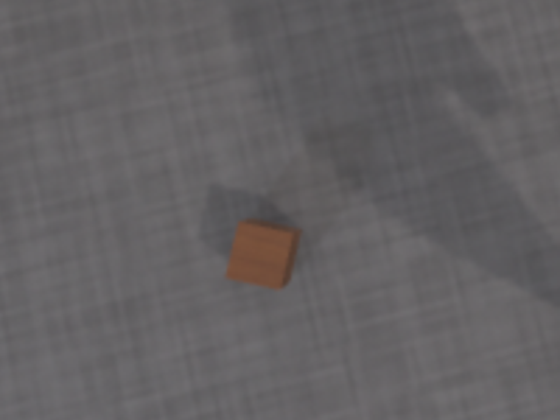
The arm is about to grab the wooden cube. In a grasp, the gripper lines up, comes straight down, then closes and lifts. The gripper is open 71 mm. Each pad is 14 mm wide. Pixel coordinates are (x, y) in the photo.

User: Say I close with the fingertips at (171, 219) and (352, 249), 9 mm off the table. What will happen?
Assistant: It's held firmly, and lifts cleanly.
